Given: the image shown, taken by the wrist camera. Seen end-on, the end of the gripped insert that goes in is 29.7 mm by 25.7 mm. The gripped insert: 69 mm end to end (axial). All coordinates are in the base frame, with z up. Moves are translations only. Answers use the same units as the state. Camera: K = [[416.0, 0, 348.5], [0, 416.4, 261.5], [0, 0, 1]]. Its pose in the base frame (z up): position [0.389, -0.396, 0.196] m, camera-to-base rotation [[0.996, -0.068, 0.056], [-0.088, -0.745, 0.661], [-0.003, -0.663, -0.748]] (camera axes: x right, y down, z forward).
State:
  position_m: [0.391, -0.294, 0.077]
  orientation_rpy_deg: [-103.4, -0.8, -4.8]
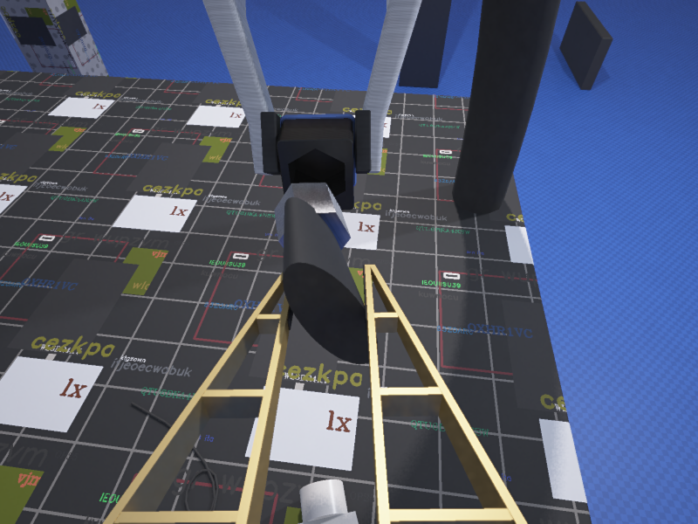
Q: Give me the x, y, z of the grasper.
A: [0.391, -0.294, 0.077]
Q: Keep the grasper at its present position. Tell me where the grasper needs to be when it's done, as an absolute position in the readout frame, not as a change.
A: [0.391, -0.294, 0.077]
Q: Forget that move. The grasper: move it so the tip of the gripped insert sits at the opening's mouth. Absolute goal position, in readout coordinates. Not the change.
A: [0.396, -0.275, 0.078]
